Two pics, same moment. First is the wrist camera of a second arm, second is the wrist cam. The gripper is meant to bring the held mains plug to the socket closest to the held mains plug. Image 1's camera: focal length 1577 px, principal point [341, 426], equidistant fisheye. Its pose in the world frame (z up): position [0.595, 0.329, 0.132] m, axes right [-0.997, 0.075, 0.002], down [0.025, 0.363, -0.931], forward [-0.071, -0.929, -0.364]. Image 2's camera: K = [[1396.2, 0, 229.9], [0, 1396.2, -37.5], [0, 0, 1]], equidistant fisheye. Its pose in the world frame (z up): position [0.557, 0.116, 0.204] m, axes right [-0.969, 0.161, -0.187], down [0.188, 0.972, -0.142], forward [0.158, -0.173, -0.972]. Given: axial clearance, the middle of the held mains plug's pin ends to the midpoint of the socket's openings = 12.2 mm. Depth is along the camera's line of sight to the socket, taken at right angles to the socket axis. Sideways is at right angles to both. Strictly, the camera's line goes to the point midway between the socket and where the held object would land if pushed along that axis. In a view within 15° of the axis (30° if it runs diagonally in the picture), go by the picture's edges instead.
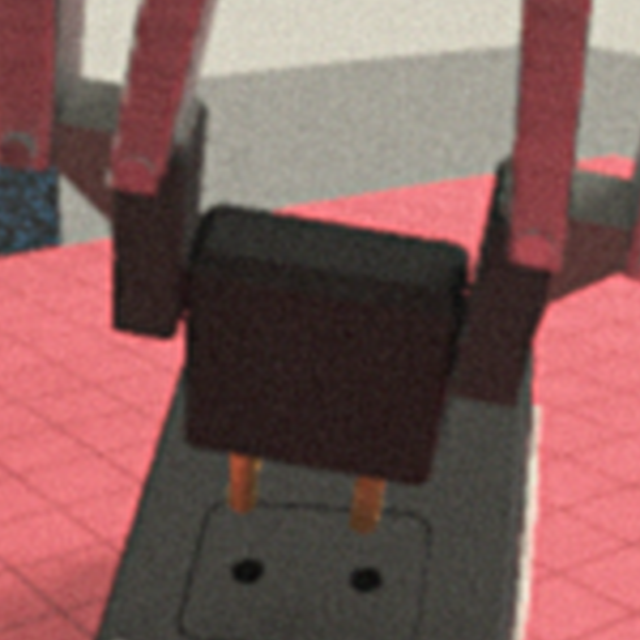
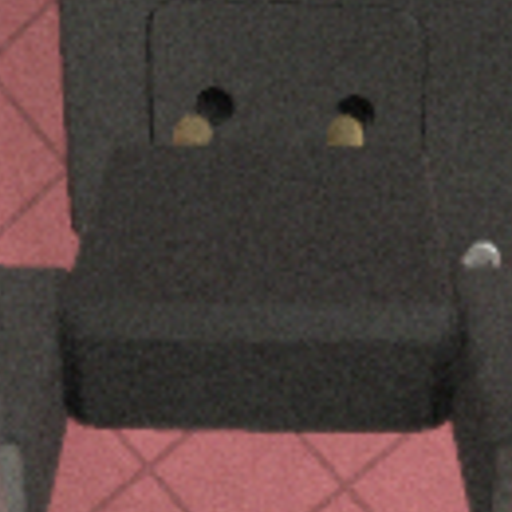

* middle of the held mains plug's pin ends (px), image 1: [302, 514]
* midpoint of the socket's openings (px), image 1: [306, 575]
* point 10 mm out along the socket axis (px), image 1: [301, 533]
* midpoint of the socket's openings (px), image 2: [284, 110]
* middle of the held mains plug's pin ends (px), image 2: [268, 130]
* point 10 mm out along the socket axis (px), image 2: [271, 138]
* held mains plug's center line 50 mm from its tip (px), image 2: [258, 350]
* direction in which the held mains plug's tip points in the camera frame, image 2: [0.04, -0.30, 0.95]
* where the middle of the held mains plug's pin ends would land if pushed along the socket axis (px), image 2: [284, 97]
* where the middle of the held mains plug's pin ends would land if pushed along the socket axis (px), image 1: [308, 566]

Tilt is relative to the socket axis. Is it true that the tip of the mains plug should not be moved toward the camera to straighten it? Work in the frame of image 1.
No

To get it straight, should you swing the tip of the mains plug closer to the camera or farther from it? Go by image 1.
closer

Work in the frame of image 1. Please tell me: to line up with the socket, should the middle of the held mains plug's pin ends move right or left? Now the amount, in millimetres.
left, 0.5 mm

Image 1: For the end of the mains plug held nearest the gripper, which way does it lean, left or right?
right

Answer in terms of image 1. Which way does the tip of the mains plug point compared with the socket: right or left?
Left

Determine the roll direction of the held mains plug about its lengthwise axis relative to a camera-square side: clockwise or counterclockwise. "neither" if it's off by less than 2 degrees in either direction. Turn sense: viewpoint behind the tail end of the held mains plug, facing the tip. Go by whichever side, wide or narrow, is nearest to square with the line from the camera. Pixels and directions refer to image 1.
clockwise

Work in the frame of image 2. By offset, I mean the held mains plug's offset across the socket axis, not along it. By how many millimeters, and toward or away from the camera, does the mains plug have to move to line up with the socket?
1.8 mm away from the camera.

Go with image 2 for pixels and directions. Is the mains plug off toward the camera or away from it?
toward
